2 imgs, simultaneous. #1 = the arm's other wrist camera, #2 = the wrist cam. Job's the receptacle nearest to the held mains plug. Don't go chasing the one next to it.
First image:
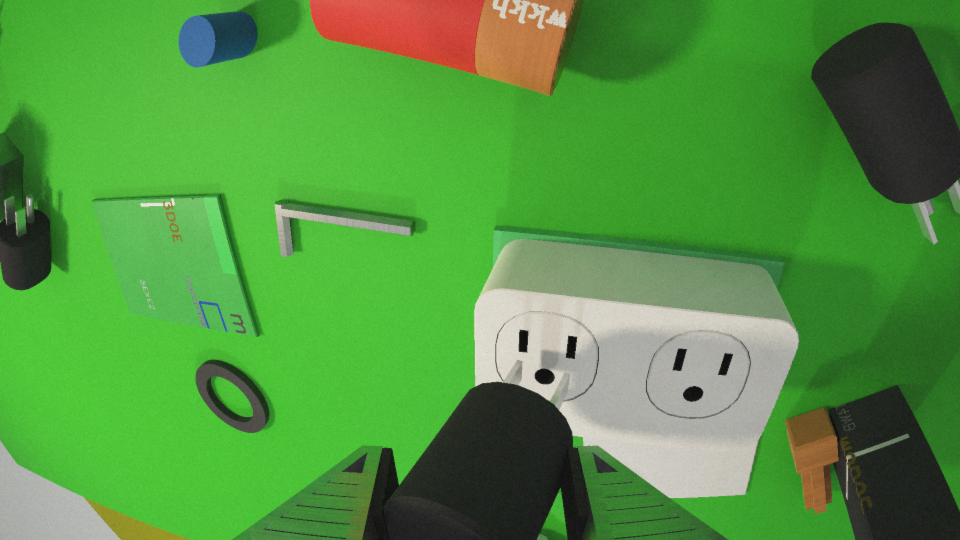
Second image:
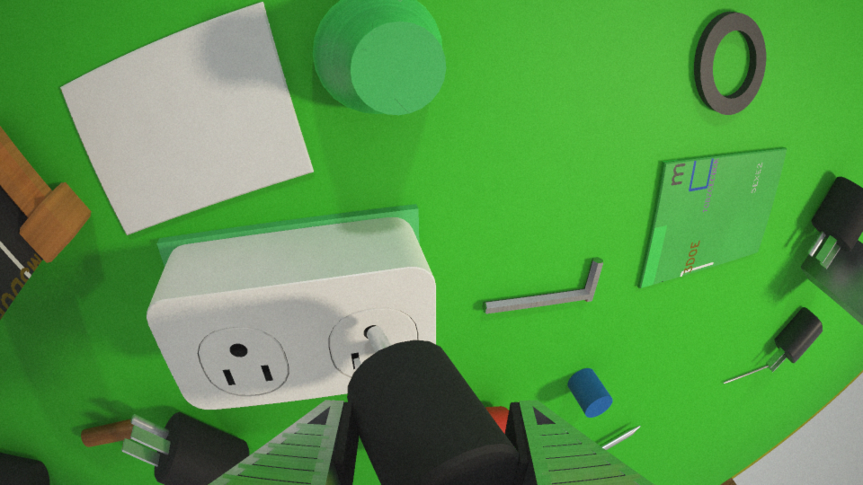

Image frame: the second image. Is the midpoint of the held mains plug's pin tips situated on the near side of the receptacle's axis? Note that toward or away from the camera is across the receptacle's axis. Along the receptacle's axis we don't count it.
Yes
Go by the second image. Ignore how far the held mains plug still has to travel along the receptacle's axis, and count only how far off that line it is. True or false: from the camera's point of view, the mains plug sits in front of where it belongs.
True
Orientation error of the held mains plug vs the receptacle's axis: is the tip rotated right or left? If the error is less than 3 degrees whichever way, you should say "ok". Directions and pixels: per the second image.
Left
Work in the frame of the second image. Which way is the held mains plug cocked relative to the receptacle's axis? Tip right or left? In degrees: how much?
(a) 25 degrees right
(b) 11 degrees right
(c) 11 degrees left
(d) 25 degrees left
c
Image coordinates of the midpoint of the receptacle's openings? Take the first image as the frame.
(546, 359)
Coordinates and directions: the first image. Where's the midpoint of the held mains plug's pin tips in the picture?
(541, 389)
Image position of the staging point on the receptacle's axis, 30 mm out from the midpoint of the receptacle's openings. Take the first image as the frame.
(526, 440)
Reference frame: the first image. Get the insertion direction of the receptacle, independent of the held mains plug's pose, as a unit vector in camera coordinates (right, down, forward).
[0.24, -0.46, 0.86]
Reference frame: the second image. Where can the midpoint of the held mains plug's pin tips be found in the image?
(375, 346)
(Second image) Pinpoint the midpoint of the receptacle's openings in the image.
(374, 346)
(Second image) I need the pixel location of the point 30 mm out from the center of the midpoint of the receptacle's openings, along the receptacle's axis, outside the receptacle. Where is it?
(392, 422)
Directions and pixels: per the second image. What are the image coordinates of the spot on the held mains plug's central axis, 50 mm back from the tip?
(453, 483)
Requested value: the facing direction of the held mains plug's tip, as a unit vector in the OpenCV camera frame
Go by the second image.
[-0.42, -0.45, 0.79]
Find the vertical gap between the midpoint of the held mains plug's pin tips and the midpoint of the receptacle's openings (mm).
6 mm
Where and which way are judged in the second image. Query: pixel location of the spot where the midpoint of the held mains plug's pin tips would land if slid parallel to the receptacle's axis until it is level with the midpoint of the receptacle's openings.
(372, 333)
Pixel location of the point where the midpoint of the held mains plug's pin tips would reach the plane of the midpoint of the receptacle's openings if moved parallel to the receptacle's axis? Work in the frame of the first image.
(544, 375)
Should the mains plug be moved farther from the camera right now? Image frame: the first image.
No
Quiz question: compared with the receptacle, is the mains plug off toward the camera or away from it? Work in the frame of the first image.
Away from it
